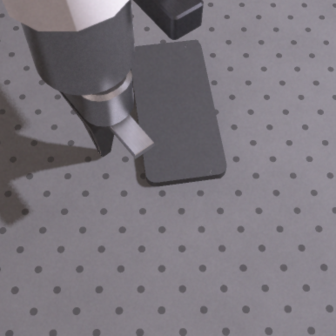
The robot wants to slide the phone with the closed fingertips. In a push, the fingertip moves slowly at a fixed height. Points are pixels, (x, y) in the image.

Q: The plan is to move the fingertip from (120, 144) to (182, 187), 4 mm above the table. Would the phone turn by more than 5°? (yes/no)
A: yes
